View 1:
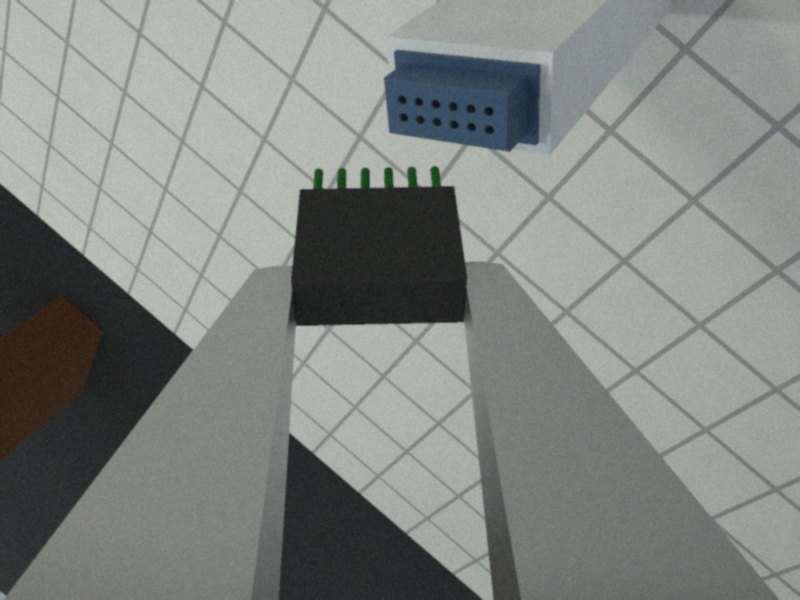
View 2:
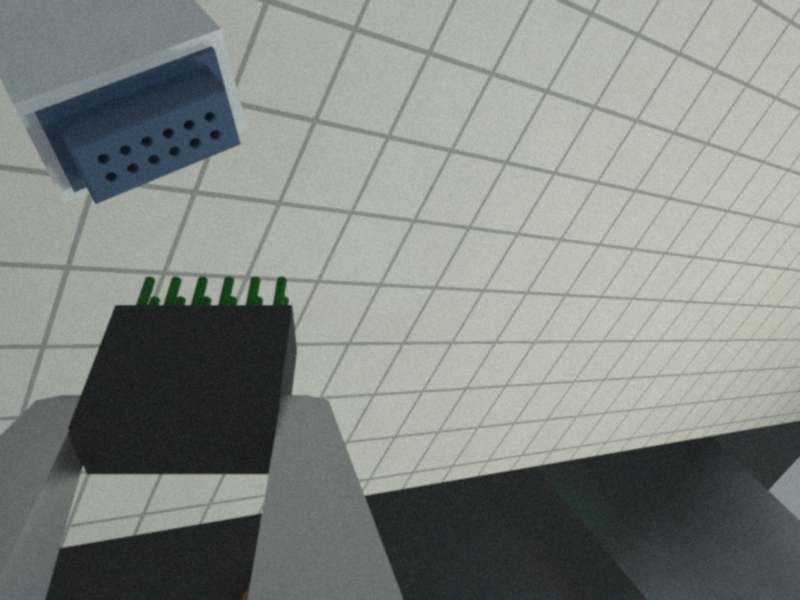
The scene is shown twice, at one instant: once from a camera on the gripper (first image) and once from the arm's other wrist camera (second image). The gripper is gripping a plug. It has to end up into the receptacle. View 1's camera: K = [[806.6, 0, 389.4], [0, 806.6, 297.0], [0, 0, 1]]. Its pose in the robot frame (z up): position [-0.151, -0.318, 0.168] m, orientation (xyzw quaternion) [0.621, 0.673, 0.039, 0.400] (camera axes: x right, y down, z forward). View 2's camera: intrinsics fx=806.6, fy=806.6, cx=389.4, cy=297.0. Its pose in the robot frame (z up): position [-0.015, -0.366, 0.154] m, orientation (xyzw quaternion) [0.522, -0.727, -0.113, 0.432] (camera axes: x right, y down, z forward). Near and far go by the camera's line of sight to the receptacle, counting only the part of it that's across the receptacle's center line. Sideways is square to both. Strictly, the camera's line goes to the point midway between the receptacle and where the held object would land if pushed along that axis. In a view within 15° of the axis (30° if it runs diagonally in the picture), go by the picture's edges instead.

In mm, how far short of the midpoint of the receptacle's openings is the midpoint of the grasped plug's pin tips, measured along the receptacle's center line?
30.8 mm
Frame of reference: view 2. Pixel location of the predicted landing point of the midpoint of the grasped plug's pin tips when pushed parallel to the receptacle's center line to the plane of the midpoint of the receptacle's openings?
(143, 171)
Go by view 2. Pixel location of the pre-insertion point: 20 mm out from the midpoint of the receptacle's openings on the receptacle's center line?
(209, 218)
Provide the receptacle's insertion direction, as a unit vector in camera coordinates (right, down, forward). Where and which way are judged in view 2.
[-0.51, -0.61, 0.60]
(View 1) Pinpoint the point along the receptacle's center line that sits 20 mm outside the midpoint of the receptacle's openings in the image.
(391, 162)
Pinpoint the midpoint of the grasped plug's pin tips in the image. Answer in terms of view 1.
(377, 180)
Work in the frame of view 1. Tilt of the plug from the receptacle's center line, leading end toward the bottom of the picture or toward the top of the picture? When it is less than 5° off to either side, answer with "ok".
up
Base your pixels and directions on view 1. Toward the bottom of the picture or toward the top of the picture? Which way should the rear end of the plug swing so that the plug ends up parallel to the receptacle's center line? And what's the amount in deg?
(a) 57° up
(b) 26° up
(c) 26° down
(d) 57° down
b
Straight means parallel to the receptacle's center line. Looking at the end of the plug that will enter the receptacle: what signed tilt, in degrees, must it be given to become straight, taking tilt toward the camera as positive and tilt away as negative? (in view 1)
18°
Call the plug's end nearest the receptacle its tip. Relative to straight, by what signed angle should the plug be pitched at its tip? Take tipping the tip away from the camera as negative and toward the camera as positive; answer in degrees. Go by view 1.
+18°
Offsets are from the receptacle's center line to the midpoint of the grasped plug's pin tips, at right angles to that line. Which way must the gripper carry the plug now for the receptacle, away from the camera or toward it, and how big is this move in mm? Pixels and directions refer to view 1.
Away from the camera, 4.8 mm.
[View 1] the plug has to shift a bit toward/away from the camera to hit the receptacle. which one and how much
away, 4.8 mm
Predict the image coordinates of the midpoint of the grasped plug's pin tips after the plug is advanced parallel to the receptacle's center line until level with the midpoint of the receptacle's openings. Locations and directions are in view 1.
(463, 102)
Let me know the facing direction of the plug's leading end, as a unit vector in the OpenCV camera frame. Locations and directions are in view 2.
[0.00, -0.66, 0.75]
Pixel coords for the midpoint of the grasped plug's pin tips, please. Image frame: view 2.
(217, 290)
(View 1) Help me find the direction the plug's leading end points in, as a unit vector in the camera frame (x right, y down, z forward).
[-0.02, -0.68, 0.73]
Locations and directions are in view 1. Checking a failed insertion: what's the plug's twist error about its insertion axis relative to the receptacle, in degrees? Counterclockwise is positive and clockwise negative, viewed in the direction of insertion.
-7°
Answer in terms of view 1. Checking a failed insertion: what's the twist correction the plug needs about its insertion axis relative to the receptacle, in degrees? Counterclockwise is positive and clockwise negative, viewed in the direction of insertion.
7°
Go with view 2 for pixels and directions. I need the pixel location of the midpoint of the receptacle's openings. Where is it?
(160, 147)
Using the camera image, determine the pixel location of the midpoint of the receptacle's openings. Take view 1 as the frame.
(444, 115)
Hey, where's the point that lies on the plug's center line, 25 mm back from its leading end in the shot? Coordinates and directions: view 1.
(379, 291)
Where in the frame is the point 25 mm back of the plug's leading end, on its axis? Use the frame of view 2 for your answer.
(181, 437)
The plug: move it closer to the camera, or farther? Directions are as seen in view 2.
Closer
